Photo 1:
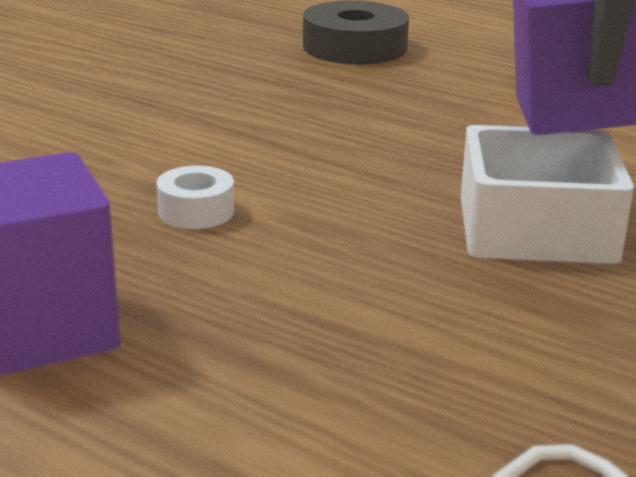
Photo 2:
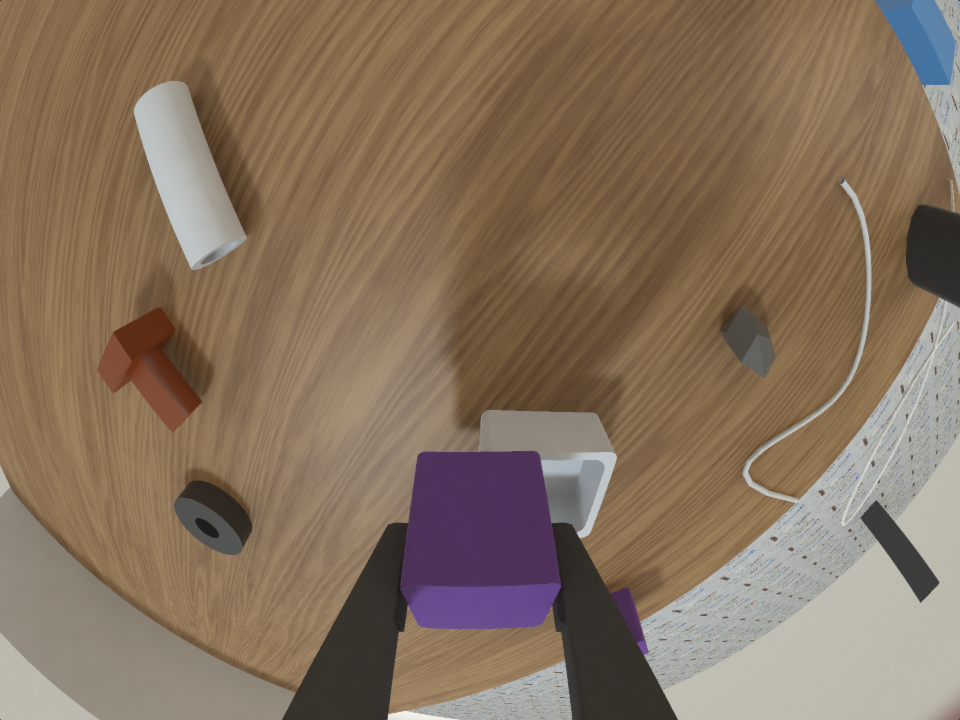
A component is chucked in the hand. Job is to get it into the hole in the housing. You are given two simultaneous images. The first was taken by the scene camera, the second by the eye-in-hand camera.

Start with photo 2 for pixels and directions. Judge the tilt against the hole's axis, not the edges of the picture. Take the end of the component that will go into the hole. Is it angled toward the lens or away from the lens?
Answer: Toward the lens
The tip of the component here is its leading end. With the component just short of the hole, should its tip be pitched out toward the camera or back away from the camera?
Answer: Back away from the camera
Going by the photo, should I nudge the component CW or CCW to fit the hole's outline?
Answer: Nudge it 3° CW.
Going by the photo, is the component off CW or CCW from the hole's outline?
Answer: It's off 3° CCW.
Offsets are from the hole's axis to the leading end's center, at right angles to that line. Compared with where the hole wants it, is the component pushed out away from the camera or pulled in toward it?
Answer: Pulled in
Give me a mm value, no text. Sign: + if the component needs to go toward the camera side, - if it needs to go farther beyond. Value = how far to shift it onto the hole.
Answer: -17.1
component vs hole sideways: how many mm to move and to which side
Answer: 21.8 mm, right
